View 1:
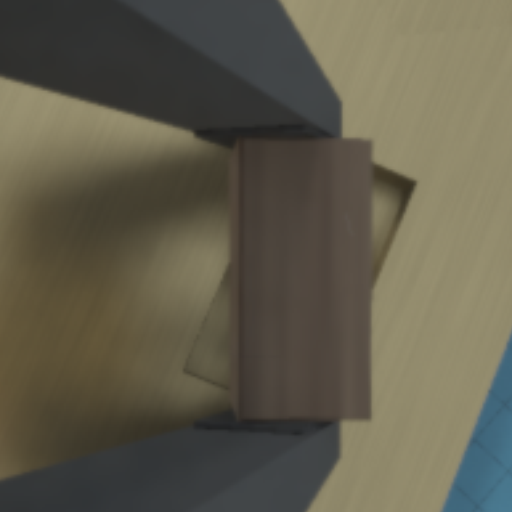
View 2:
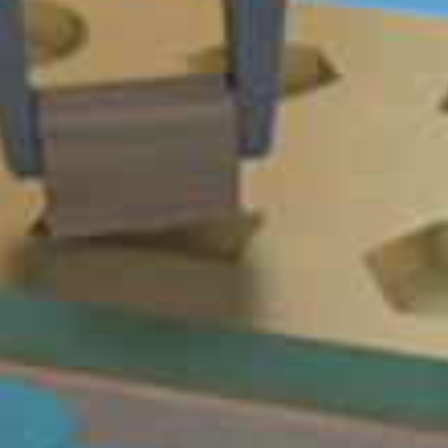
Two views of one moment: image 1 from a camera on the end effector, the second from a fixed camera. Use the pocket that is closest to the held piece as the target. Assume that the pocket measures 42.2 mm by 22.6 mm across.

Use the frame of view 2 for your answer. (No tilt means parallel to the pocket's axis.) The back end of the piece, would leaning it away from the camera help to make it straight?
Yes

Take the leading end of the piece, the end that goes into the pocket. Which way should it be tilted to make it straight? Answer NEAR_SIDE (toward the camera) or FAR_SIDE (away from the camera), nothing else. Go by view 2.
NEAR_SIDE

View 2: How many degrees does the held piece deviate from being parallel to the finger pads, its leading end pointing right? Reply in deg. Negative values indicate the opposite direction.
0

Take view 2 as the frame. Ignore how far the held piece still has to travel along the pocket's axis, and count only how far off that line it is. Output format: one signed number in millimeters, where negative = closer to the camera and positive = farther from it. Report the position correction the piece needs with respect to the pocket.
-2.5

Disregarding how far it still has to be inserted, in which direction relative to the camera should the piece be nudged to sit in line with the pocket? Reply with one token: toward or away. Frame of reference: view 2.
toward

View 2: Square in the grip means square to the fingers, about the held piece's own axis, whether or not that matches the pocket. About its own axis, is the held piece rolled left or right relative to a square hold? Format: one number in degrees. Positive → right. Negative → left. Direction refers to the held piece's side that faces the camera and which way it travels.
0

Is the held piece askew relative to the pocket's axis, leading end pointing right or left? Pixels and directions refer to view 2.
right

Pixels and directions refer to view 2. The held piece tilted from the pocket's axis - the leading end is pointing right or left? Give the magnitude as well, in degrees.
right, 4°

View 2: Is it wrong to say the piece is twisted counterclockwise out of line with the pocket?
No

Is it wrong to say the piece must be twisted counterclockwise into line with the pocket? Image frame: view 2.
Yes
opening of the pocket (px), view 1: (302, 274)
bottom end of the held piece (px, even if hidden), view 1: (286, 279)
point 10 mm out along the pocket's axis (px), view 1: (308, 269)
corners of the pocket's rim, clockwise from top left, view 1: (287, 124), (417, 181), (316, 427), (182, 371)
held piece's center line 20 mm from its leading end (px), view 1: (302, 279)
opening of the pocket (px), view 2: (147, 224)
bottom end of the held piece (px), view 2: (142, 210)
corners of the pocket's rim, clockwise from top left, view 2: (64, 185), (268, 215), (236, 265), (25, 233)
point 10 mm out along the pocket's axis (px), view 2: (148, 176)
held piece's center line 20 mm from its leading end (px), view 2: (135, 117)
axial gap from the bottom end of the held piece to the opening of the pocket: 1.6 mm
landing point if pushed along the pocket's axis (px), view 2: (142, 218)
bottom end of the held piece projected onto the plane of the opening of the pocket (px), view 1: (285, 280)

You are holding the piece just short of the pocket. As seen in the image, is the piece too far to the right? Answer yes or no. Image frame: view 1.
No

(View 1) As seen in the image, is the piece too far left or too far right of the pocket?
Too far left
